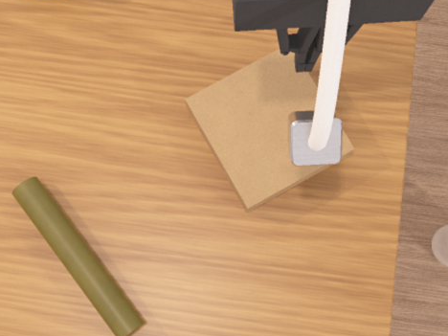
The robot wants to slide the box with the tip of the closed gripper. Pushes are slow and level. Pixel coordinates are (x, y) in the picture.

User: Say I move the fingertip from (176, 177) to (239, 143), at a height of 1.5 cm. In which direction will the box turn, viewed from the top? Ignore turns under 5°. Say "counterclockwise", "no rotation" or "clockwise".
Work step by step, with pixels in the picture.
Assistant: In the picture, it goes mostly right.
The center of mass is at (268, 127).
The push's line passes through the center of mass.
Pushing right, through the center of mass, slides it with almost no turn.
Answer: no rotation
